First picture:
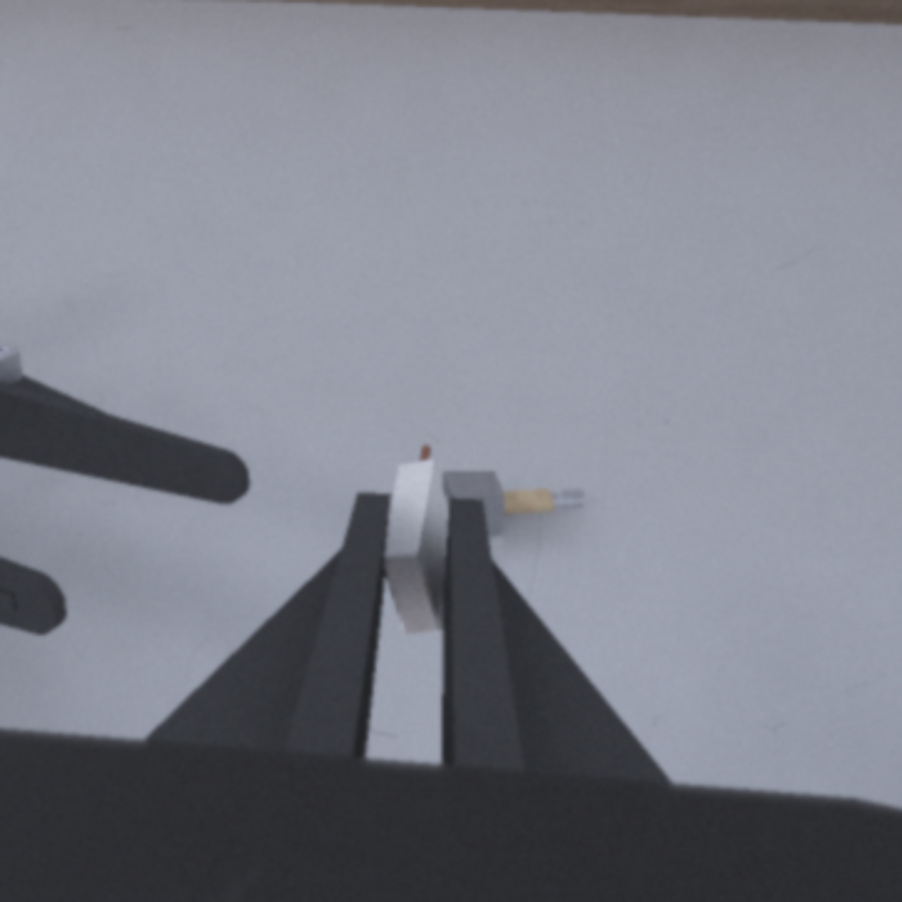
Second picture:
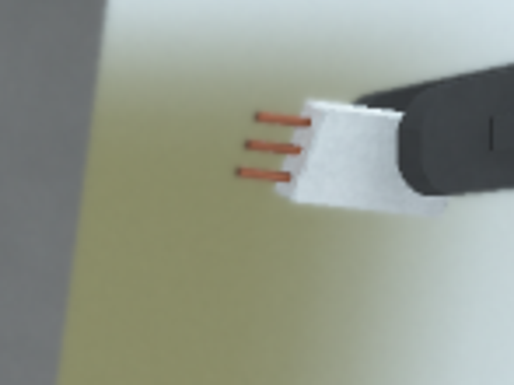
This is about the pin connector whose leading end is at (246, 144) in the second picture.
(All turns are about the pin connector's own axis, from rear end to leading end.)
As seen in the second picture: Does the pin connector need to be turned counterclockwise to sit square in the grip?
yes
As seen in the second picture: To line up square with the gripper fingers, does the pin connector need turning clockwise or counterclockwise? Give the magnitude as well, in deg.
counterclockwise, 17.7 degrees
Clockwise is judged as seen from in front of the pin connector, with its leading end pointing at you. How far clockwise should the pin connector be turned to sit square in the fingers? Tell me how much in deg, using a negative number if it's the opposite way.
-17.7
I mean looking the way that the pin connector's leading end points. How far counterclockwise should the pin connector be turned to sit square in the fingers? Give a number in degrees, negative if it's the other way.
-17.7
